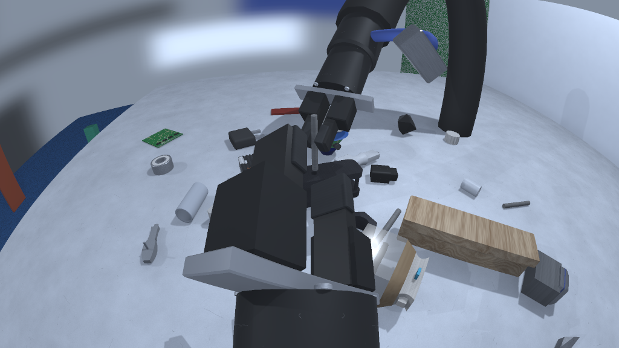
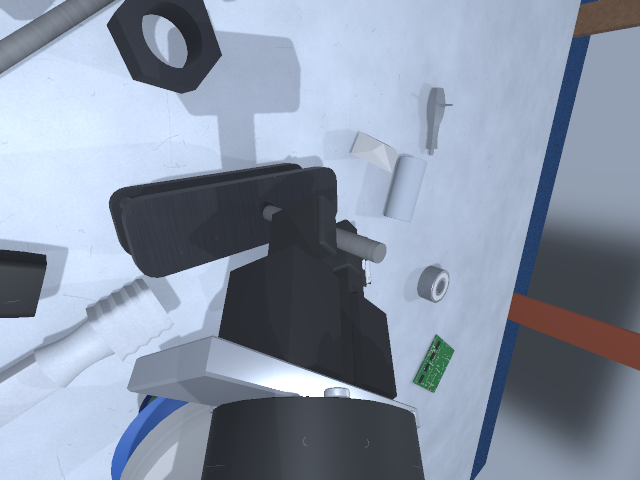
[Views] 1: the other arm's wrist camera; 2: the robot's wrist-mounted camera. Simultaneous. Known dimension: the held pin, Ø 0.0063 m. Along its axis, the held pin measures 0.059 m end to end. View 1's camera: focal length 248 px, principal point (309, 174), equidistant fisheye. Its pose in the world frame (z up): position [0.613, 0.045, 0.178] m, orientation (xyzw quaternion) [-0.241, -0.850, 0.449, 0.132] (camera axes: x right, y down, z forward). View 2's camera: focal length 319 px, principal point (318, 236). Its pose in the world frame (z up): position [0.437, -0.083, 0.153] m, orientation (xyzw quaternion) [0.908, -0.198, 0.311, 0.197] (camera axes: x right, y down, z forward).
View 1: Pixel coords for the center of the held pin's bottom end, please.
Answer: (315, 169)

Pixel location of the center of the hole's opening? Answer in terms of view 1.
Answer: (314, 173)

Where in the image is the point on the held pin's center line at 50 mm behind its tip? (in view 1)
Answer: (314, 124)

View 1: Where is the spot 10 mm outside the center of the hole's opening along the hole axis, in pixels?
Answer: (314, 165)

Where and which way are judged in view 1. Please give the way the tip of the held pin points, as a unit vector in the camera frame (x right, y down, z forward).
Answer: [0.03, 0.84, 0.54]

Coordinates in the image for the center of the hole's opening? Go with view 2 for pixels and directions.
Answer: (266, 208)

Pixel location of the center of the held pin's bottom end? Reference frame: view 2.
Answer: (269, 212)

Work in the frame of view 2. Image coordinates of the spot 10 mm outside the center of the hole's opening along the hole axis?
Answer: (279, 212)

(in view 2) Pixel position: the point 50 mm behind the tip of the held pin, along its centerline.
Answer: (357, 245)

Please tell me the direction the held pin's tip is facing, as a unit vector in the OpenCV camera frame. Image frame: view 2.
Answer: [-0.67, -0.26, 0.70]

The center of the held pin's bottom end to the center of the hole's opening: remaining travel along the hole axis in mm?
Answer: 4.0 mm

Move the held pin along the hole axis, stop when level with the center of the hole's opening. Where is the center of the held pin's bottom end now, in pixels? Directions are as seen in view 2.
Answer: (264, 211)

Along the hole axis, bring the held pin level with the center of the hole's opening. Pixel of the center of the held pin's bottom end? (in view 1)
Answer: (315, 172)

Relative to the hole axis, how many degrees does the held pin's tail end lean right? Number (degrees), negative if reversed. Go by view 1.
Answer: -2

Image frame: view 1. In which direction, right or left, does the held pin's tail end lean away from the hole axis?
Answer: Left

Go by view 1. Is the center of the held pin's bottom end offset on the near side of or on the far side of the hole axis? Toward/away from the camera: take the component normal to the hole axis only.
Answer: Far side

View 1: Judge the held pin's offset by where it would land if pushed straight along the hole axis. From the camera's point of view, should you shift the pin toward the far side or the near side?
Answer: The near side

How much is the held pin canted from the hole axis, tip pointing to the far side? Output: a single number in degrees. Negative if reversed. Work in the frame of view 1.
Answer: -1
